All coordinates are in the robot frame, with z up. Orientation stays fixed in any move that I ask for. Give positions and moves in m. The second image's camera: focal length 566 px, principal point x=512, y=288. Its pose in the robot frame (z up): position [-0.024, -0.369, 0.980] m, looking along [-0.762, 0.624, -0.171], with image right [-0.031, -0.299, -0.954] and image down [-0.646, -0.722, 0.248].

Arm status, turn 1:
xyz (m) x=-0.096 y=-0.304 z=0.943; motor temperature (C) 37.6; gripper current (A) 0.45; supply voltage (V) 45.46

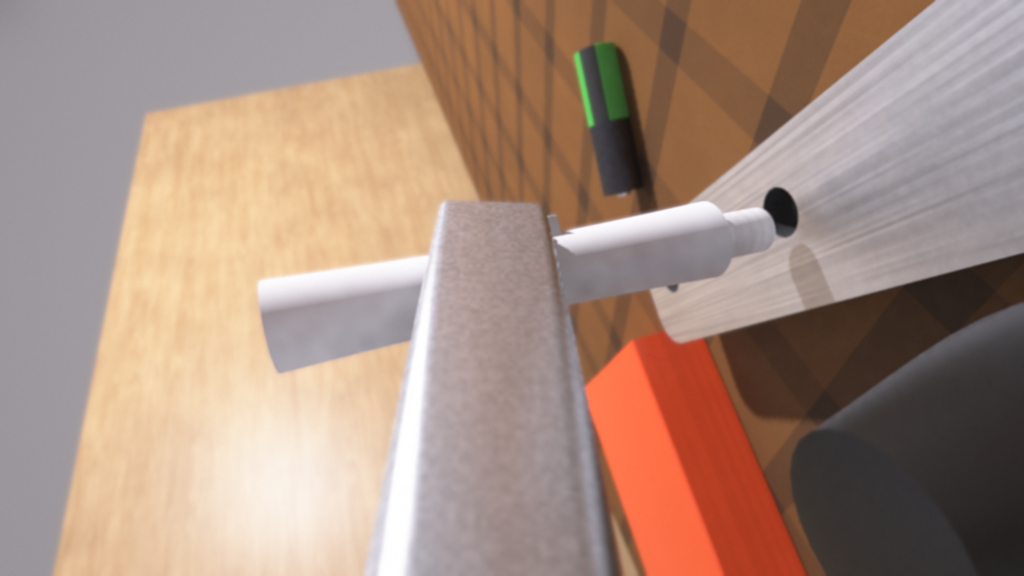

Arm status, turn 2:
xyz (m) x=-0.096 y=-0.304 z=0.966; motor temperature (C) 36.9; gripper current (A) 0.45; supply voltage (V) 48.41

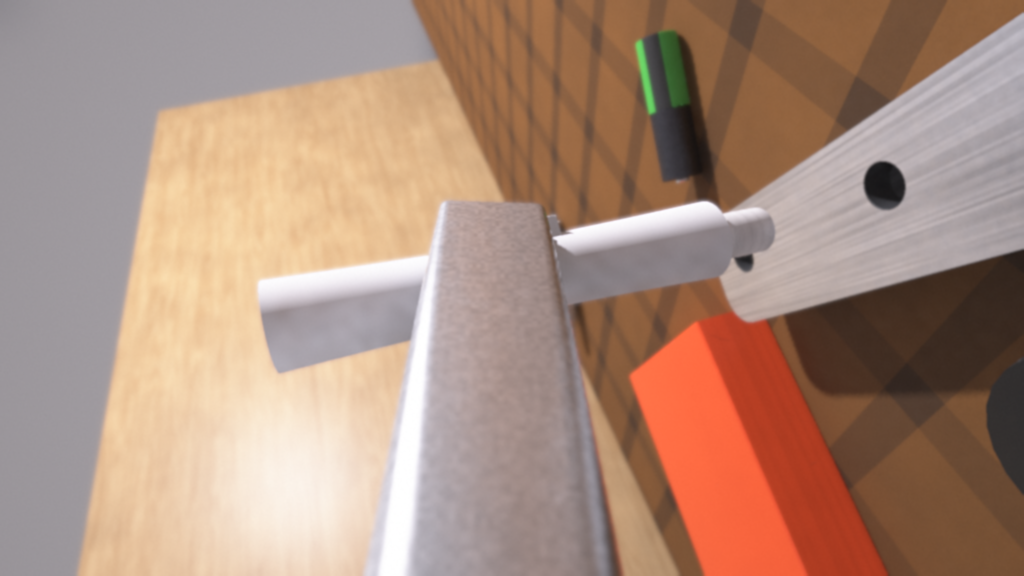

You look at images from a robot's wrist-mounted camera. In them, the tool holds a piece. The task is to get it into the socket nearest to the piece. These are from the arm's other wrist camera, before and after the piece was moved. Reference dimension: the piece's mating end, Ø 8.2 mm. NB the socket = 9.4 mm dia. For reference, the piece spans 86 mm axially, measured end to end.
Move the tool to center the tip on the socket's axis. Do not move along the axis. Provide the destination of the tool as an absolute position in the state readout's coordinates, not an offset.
x=-0.096 y=-0.302 z=0.966

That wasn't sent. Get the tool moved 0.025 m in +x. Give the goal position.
x=-0.071 y=-0.304 z=0.966
